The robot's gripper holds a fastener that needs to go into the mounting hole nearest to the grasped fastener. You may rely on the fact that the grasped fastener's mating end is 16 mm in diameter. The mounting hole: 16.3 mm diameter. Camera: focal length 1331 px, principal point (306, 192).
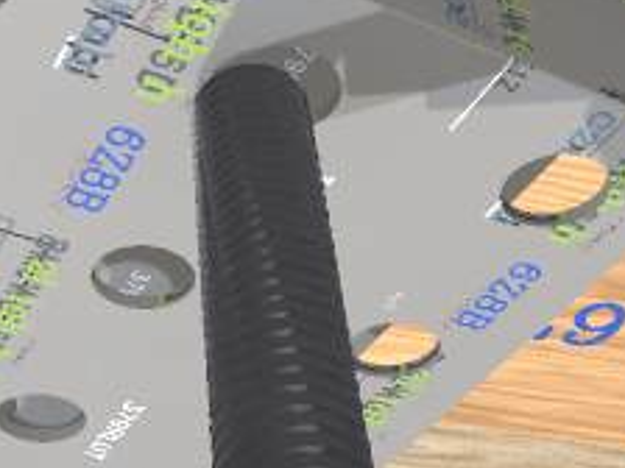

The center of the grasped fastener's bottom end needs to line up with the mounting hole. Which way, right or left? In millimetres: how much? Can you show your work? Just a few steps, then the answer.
Tip at (249, 110), mounting hole at (281, 91)
Gap along the axis ≈ 3.0 mm
Pushed straight in, it lands at (249, 94)
Its miss has a component of 31.5 px left
Scale that way ≈ 7.45 px/mm
Offset = 31.5 / 7.45 = 4.2 mm
Answer: 4.2 mm right
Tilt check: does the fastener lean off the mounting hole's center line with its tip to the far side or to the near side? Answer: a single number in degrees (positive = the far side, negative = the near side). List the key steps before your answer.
If it were straight, the fastener would be seen about 45° from end-on
It's seen about 35° from end-on
Its tail end leans 45 - 35 = 10° to the near side, so its tip points to the far side
Answer: 10
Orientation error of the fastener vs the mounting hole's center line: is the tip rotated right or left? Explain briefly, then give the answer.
Tip at (249, 110)
50 mm back along its center line: (282, 384)
If it were straight, that would be at (253, 438)
The difference has a component of 30.6 px right
At about 9.47 px/mm, that's 30.6 / 9.47 = 3.2 mm
Its tail end leans asin(3.2 / 50) = 4° that way, so its tip points left
Answer: left
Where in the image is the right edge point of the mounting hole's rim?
(341, 89)
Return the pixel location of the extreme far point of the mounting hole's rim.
(281, 133)
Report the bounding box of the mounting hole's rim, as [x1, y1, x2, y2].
[220, 46, 341, 133]
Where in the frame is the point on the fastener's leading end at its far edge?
(251, 154)
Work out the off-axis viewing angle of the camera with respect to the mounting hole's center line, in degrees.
44
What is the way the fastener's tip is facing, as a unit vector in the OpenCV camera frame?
[-0.10, -0.62, 0.78]
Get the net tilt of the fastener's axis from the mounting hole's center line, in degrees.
11
